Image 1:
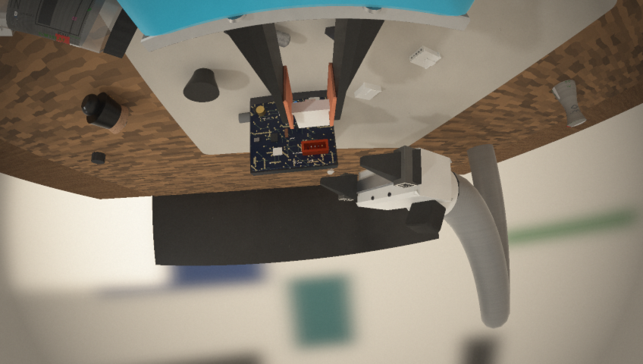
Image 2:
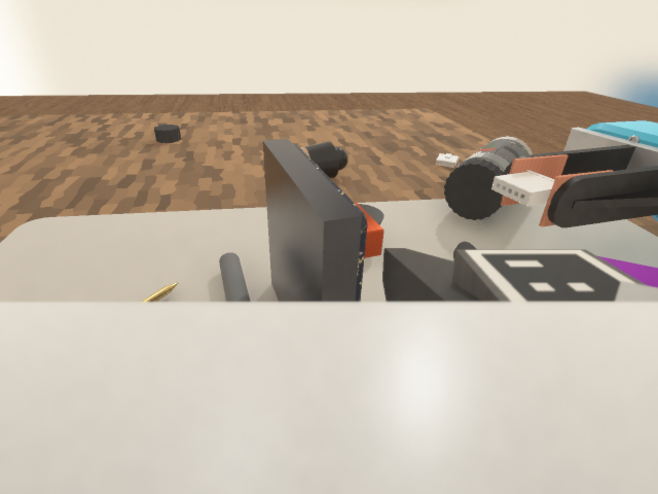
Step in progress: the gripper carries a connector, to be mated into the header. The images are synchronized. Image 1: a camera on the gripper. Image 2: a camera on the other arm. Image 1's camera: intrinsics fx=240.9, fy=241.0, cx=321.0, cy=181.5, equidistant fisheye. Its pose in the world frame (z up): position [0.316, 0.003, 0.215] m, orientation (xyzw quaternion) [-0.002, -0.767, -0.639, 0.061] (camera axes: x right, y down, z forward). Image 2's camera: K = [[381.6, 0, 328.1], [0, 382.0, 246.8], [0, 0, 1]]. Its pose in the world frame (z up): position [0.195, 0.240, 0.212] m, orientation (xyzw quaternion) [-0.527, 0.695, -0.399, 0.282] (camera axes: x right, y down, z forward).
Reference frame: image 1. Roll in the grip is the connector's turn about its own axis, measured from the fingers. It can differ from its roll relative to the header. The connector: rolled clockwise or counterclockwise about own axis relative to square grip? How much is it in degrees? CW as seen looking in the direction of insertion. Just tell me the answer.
0 degrees
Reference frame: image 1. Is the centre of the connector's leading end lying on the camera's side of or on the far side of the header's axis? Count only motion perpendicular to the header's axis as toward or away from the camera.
camera's side
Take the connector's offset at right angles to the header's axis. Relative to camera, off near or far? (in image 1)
Near
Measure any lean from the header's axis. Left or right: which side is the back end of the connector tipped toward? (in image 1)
Left
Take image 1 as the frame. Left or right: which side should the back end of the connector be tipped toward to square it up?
Right
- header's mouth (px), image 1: (314, 145)
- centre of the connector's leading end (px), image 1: (314, 122)
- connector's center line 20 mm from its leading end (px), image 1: (310, 106)
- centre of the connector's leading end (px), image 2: (510, 190)
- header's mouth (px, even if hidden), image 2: (367, 227)
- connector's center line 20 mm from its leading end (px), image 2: (546, 184)
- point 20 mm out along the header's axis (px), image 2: (418, 219)
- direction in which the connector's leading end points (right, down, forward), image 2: [-0.91, 0.18, -0.38]
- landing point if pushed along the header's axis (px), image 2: (369, 211)
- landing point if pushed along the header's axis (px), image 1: (315, 152)
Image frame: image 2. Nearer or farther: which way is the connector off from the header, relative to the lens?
Nearer
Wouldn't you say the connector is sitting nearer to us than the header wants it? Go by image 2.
Yes
